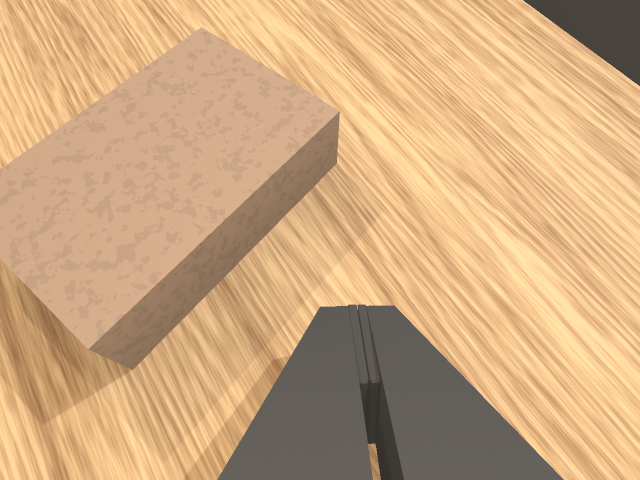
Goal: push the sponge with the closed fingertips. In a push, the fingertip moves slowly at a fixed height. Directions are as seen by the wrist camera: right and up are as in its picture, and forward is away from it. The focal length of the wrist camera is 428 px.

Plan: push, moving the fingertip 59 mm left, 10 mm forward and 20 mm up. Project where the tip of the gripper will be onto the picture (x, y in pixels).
[148, 253]

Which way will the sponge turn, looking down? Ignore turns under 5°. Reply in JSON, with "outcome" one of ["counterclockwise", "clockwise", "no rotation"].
{"outcome": "clockwise"}
